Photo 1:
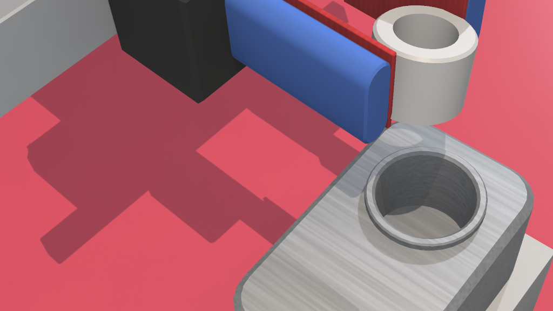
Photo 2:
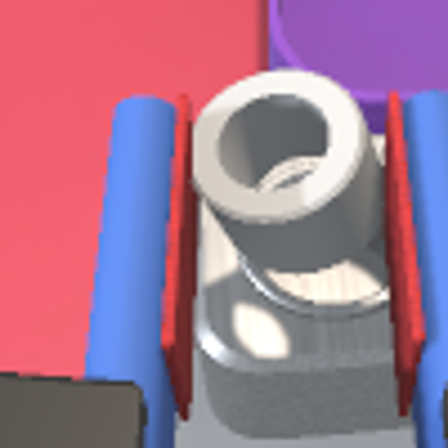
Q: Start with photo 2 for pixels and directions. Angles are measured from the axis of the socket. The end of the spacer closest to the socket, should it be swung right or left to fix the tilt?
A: It should be swung left.
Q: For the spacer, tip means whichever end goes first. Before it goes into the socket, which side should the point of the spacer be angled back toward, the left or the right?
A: It should be angled back toward the left.
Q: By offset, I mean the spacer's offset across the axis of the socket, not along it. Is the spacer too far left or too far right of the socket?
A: left
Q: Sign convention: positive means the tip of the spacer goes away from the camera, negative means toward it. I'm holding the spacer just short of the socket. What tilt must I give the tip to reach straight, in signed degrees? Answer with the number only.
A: -4.8
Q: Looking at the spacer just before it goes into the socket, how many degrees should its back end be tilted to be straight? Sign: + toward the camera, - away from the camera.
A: -4.8°
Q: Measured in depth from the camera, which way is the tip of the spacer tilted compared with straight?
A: Away from the camera
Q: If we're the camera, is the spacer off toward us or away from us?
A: toward us
